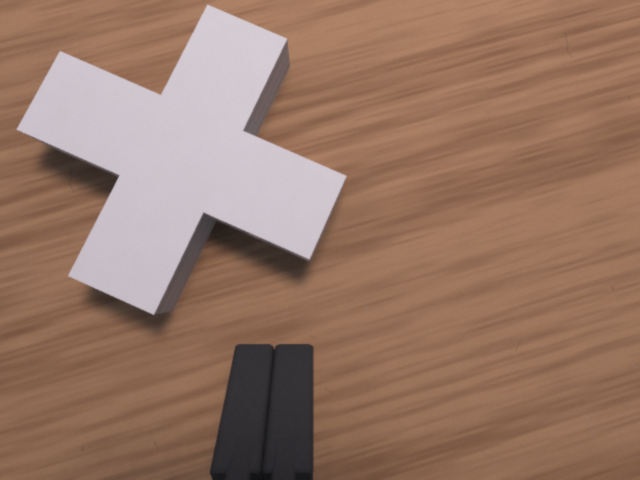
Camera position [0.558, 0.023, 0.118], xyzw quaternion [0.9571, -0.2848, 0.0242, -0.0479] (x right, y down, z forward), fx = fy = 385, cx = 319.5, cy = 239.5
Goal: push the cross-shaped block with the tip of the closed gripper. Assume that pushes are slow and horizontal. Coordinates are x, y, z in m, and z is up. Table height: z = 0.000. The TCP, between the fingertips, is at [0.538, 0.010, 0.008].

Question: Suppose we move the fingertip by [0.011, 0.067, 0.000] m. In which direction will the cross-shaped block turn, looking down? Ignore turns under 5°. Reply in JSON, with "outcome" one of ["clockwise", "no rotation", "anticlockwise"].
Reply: {"outcome": "no rotation"}

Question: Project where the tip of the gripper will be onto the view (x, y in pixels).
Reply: [184, 141]

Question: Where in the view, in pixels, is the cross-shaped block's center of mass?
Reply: [189, 160]

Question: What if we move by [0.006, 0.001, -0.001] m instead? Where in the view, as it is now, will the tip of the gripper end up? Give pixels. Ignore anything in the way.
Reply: [292, 344]
